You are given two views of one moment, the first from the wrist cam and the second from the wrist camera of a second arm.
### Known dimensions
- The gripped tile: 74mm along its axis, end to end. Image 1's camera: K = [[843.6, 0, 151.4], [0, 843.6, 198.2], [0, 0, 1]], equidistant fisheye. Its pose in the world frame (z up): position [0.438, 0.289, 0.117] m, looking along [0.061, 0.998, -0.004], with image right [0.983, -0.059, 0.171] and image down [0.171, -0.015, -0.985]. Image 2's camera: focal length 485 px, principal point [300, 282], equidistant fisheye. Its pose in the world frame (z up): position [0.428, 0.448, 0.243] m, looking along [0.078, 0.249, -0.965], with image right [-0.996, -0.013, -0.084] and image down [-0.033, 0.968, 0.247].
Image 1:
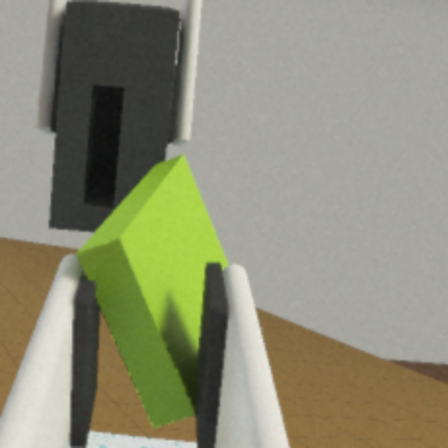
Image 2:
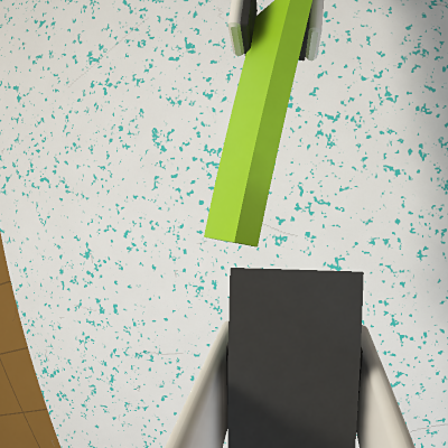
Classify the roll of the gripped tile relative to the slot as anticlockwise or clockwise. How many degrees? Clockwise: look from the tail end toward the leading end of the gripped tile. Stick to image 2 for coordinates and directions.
28° anticlockwise
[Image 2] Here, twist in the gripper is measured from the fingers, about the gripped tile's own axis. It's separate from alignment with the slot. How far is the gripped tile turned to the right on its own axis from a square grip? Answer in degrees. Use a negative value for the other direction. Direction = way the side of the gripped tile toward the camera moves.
26
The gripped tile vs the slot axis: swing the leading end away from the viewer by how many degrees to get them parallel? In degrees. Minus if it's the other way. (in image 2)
-2
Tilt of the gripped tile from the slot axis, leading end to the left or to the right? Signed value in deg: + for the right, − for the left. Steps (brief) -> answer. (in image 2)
Leading end at [228, 241]
50 mm back along its center line: [266, 72]
If it were straight, that would be at [237, 72]
The difference has a component of 28.8 px to the right
At about 3.45 px/mm, that's 28.8 / 3.45 = 8.3 mm
Its tail end leans asin(8.3 / 50) = 10° that way, so its leading end points to the left
So: -10
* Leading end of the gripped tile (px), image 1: [193, 215]
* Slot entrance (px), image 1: [103, 147]
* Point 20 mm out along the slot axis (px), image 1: [99, 165]
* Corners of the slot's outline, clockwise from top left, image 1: [92, 84], [124, 87], [113, 208], [82, 205]
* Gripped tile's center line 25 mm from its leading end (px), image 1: [179, 244]
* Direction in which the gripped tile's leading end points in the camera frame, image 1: [0.15, -0.20, 0.97]
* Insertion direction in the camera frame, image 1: [-0.02, -0.24, 0.97]
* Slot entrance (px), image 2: [303, 270]
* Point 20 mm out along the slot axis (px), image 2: [305, 190]
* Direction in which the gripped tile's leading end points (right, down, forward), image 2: [-0.20, 0.98, 0.05]
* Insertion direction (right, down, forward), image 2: [-0.03, 1.00, 0.02]
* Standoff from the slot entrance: 7.2 mm
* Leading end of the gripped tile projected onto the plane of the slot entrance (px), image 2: [227, 267]
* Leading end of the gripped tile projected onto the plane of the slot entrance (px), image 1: [191, 207]
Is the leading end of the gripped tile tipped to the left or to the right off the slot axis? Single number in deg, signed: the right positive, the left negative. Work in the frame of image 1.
10
